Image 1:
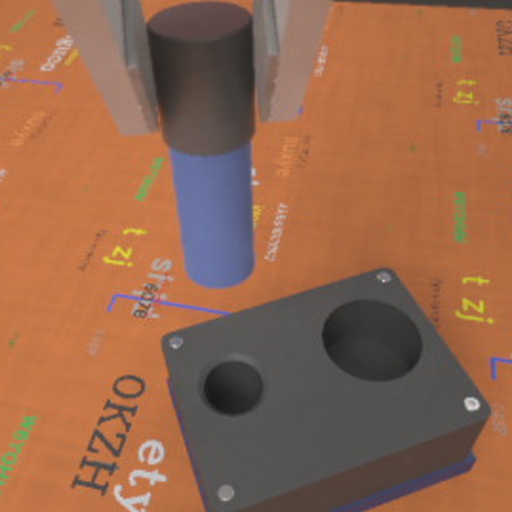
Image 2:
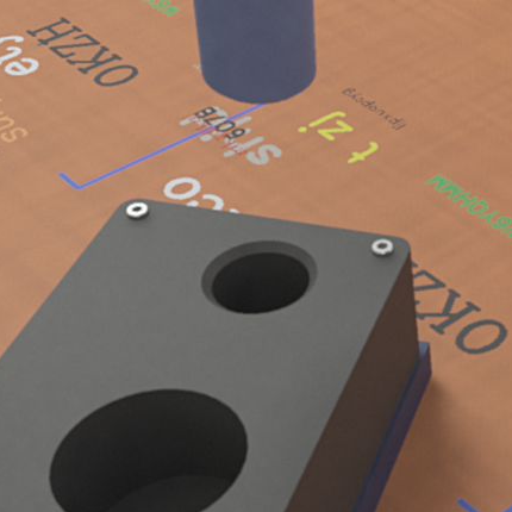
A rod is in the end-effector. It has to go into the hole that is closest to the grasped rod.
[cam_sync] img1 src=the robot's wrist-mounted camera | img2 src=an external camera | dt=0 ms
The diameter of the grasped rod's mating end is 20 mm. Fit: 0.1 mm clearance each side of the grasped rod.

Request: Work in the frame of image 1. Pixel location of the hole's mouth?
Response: [233, 383]

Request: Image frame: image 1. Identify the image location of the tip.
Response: [219, 266]

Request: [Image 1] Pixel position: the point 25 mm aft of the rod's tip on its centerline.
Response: [214, 195]

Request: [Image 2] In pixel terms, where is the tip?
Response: [259, 74]

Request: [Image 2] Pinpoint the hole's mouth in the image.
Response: [259, 276]

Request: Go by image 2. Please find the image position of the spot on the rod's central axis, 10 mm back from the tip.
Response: [255, 25]

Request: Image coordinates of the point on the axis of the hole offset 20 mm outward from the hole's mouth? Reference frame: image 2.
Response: [244, 198]

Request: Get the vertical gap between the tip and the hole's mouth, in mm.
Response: 50

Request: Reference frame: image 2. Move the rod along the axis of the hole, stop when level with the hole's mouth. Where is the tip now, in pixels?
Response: [296, 287]

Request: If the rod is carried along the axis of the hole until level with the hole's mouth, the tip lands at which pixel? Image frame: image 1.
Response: [229, 361]

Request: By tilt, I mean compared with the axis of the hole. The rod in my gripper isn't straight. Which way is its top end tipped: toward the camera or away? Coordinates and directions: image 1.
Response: Away from the camera.

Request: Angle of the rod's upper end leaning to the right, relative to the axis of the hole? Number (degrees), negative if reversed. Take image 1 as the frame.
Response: 1

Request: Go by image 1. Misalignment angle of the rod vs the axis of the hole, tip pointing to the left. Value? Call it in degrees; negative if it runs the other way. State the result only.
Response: 1

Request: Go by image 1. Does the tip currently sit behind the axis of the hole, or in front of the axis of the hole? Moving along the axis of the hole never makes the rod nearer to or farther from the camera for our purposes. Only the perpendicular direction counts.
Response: Behind

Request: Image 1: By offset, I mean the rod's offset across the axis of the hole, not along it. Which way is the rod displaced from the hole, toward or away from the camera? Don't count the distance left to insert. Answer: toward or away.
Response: away

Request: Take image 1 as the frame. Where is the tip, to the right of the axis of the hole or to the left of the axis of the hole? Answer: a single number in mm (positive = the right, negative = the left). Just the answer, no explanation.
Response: -1
